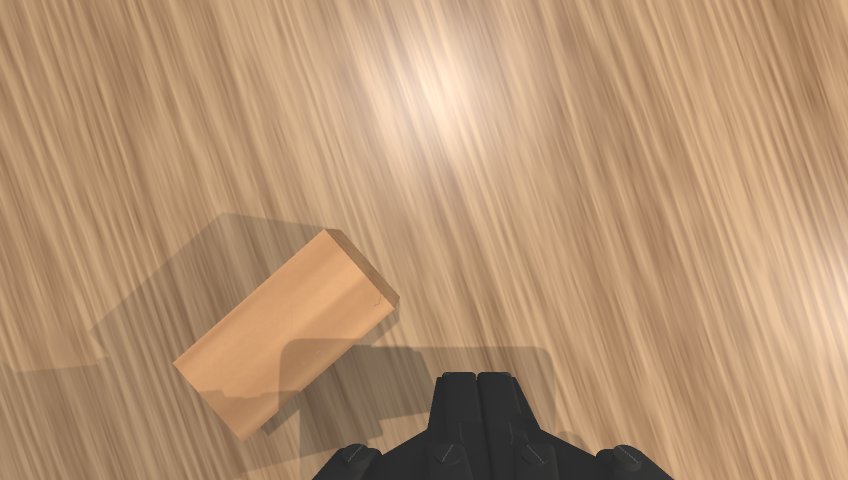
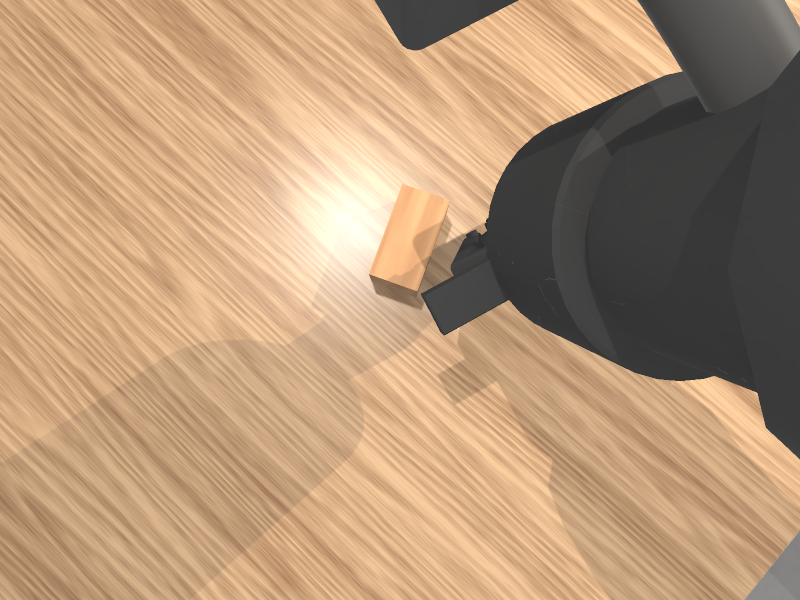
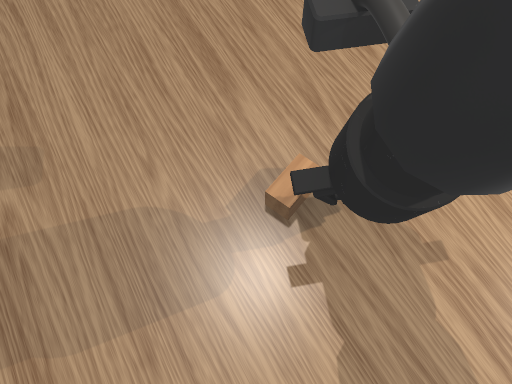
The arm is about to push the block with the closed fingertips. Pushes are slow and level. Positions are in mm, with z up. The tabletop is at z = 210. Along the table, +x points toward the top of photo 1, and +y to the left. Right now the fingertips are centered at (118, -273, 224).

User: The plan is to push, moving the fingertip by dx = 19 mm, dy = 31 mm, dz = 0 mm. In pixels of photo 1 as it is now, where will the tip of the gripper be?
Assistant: (331, 314)

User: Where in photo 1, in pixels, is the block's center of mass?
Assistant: (295, 327)

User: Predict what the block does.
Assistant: It slides, and turns counterclockwise by about 35° (seen from above).

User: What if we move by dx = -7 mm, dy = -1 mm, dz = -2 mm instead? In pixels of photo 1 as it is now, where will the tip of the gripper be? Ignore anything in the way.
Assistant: (478, 432)
